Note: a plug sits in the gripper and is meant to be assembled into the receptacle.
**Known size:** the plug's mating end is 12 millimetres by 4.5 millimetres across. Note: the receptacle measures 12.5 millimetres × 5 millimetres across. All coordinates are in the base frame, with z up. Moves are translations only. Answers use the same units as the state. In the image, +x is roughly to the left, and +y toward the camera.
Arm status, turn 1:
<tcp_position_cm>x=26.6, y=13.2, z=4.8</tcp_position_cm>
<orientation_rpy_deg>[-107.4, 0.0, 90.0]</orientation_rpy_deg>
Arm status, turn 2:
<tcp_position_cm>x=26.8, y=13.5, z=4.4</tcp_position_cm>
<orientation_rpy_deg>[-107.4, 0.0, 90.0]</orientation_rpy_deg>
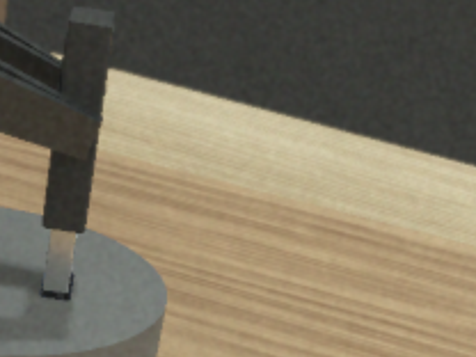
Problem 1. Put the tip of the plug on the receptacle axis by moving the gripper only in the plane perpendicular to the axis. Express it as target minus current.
x=0.0, y=0.0, z=0.0
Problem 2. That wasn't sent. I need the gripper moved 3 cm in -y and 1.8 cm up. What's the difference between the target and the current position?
x=0.0, y=-3.0, z=1.8
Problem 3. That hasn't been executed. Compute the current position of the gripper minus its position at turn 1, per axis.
x=0.2, y=0.3, z=-0.4
